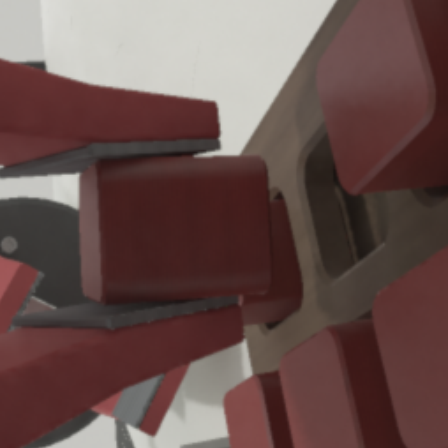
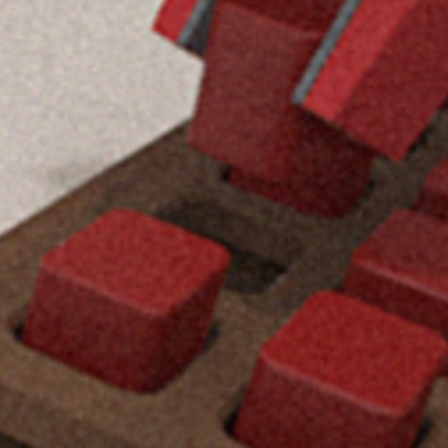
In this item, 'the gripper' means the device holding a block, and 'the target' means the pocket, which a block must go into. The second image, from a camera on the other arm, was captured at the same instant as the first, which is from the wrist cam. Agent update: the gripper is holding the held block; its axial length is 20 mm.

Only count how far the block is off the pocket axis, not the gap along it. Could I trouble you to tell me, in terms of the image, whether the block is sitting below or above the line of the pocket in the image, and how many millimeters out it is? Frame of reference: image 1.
Below, 2.7 mm

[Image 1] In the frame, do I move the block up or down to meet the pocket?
up

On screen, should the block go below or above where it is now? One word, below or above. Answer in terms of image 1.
above

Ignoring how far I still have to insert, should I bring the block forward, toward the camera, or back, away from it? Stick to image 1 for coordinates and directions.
I should bring it back.

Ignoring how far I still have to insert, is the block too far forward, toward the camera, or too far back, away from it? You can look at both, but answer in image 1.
It's too far forward.

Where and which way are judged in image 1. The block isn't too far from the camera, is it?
No, it isn't.

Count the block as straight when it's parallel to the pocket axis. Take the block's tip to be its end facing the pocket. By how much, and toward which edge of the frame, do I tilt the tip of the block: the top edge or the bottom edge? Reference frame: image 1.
3° toward the top edge
